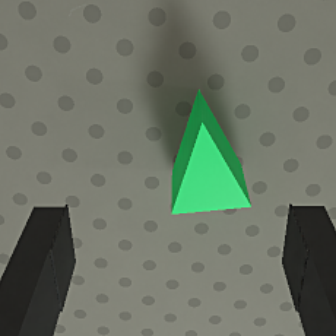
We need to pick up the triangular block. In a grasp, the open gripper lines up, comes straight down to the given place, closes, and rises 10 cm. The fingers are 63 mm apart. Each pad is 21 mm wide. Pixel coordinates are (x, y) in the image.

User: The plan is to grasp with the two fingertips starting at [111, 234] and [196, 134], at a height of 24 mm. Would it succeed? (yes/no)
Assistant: no
